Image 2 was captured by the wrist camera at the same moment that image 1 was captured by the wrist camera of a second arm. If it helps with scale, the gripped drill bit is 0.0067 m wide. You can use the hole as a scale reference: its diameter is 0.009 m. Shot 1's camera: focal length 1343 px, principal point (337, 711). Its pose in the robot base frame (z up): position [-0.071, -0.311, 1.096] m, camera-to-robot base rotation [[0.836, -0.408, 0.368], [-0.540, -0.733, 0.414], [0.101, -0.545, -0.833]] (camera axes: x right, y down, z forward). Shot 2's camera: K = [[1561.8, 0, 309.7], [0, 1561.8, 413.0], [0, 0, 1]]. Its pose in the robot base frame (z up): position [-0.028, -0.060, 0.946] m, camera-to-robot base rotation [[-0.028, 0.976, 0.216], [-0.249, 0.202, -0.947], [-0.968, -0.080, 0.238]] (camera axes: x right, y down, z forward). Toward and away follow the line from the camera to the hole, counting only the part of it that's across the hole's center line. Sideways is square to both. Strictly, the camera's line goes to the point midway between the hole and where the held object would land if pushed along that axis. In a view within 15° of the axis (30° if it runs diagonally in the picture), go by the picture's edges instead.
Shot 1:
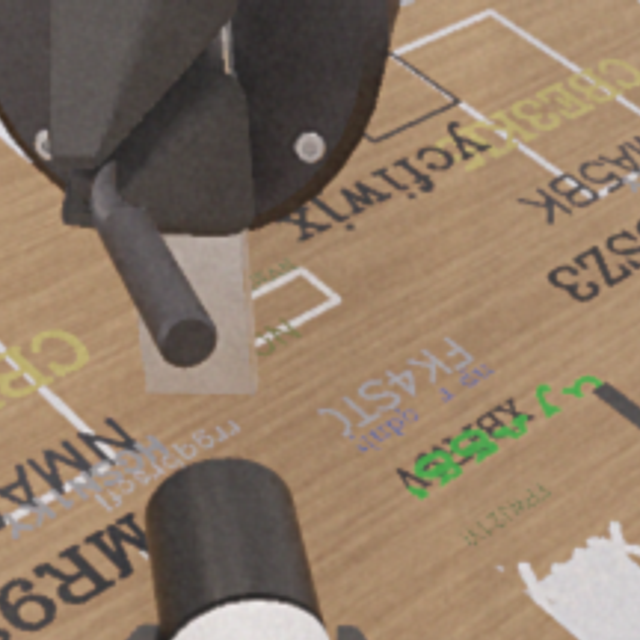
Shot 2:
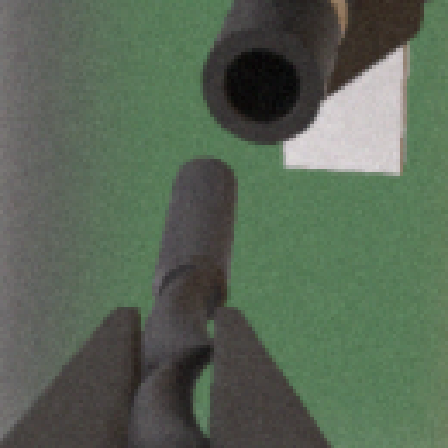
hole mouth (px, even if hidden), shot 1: (219, 516)
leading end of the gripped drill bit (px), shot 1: (189, 342)
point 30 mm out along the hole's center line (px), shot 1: (183, 331)
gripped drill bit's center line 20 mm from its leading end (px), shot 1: (145, 264)
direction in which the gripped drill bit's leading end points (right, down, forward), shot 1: [0.33, 0.64, -0.69]
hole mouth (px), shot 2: (262, 87)
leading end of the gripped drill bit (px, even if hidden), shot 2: (206, 185)
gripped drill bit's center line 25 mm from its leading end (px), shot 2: (192, 273)
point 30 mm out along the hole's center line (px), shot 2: (217, 206)
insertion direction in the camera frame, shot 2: [0.13, -0.57, 0.81]
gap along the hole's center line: 25 mm
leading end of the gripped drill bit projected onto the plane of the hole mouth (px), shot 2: (245, 87)
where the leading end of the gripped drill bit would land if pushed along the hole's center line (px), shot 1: (220, 500)
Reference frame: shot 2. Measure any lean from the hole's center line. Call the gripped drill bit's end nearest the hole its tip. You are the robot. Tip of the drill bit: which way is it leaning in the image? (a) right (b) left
b
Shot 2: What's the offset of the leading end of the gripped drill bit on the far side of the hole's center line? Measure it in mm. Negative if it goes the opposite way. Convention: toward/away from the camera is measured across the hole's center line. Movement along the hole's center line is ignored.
1
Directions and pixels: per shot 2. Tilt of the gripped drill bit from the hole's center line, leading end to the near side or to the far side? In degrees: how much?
far side, 11 degrees
